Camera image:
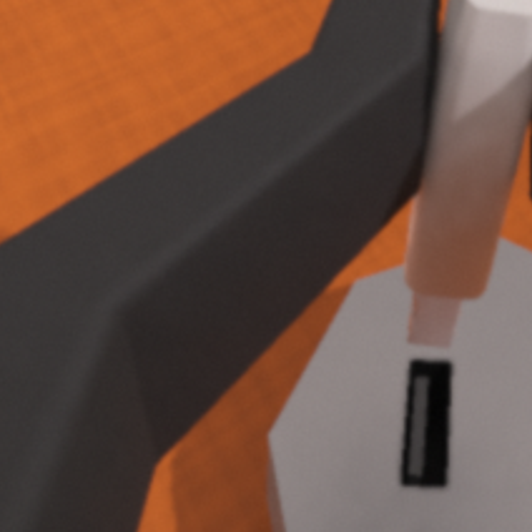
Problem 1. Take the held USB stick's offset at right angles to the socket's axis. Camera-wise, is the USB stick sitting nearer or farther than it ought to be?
farther
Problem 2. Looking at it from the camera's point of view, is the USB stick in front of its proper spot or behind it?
behind
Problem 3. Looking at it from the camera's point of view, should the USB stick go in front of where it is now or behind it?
front
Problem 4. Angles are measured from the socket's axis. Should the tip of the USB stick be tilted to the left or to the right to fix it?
The tip should be tilted to the right.
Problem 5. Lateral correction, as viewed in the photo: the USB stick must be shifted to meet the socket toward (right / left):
Right
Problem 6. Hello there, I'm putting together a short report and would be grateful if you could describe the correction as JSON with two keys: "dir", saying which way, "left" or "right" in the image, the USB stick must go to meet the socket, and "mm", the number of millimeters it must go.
{"dir": "right", "mm": 1}
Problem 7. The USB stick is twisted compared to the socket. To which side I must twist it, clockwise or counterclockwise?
Counterclockwise
